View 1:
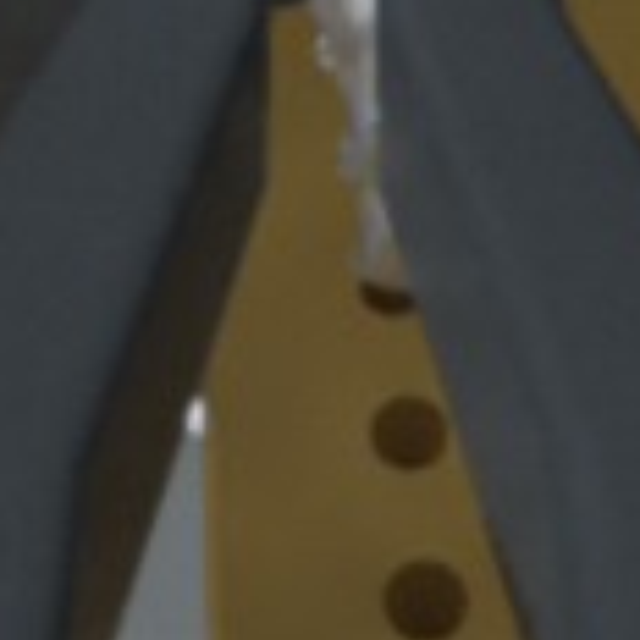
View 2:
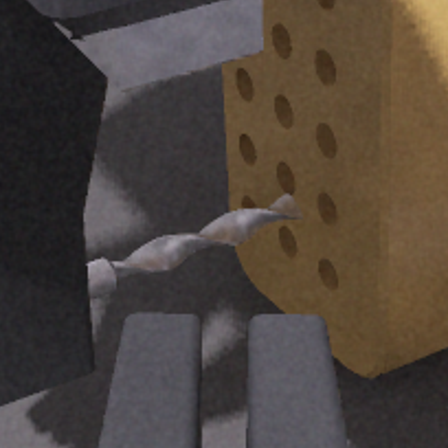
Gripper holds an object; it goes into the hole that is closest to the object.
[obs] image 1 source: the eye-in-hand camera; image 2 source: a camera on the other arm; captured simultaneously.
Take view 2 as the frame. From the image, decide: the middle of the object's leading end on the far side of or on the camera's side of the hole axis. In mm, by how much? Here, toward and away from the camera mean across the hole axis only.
Camera's side, 2.5 mm
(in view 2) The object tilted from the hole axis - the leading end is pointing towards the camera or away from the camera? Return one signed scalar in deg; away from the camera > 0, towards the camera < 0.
+3
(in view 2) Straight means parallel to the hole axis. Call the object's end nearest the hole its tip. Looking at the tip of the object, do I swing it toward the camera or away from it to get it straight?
Toward
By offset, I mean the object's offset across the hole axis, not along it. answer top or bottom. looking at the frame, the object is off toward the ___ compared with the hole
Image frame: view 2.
top
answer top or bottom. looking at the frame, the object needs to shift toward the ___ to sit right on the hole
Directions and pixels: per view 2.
bottom
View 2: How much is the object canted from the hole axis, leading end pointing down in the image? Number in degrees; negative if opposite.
-1
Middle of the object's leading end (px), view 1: [383, 272]
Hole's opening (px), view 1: [394, 282]
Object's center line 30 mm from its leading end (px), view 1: [349, 8]
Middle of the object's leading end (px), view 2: [294, 206]
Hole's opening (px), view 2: [327, 209]
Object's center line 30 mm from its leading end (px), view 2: [115, 272]
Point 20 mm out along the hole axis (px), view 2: [210, 250]
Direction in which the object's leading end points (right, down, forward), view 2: [0.83, -0.31, 0.46]
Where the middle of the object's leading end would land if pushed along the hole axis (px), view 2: [330, 194]
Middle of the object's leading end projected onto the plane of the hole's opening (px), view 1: [385, 322]
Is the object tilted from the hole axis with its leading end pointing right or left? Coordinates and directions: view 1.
Right
